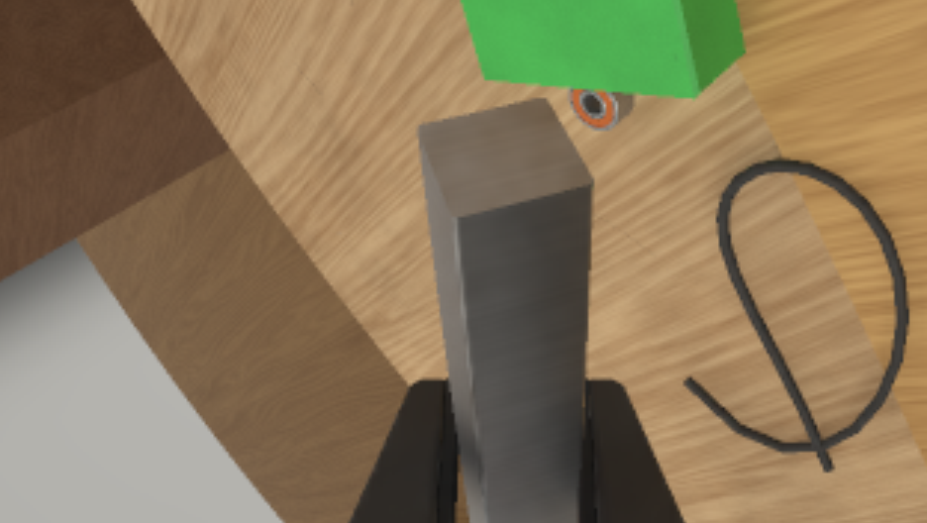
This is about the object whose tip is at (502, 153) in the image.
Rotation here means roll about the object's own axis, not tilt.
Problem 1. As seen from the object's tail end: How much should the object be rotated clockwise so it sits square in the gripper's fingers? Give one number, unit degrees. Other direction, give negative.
-19
